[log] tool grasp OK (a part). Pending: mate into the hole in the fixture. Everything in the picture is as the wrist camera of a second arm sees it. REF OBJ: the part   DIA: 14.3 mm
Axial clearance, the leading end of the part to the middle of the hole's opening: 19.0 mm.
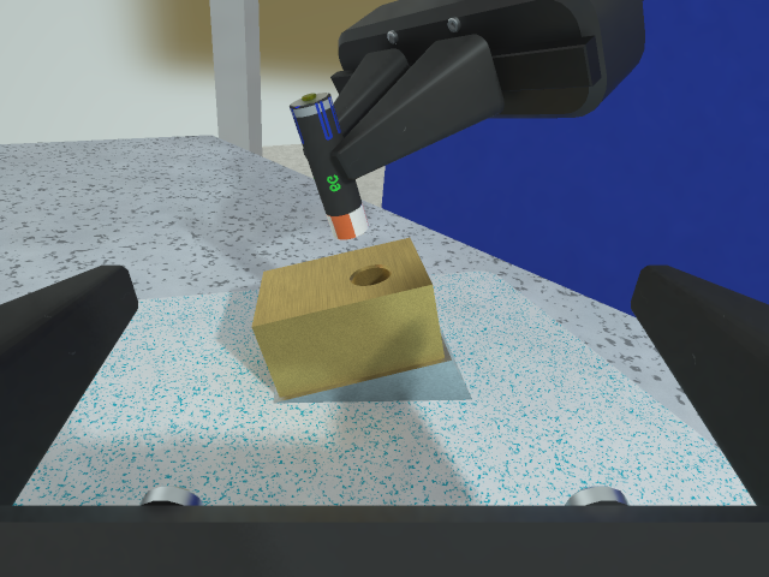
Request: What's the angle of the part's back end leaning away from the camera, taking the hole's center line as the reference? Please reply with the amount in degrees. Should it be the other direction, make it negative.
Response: -4.7
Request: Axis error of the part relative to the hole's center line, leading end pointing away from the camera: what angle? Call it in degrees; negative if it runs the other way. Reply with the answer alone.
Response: 4.7
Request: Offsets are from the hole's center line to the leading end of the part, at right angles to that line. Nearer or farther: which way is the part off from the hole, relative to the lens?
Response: Farther
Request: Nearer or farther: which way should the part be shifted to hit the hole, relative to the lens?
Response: Nearer
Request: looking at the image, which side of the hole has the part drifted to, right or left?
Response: left
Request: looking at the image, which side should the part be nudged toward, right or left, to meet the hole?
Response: right
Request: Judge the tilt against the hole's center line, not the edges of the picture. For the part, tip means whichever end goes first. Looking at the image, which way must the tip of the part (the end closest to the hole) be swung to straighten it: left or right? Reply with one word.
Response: left
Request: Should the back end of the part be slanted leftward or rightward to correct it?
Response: It should be slanted rightward.
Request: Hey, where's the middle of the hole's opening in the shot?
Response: [370, 274]
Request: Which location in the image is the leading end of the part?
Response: [351, 230]
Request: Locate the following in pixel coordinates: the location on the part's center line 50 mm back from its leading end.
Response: [309, 99]
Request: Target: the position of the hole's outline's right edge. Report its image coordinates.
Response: [389, 270]
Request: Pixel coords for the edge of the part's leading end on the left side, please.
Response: [333, 236]
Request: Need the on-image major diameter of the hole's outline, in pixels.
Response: 38 px
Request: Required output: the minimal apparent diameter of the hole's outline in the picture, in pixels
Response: 17 px
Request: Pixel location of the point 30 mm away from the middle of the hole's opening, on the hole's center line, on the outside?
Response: [354, 204]
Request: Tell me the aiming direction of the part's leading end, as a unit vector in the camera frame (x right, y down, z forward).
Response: [0.23, 0.80, 0.55]
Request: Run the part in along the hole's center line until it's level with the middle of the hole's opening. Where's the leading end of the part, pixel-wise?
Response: [361, 273]
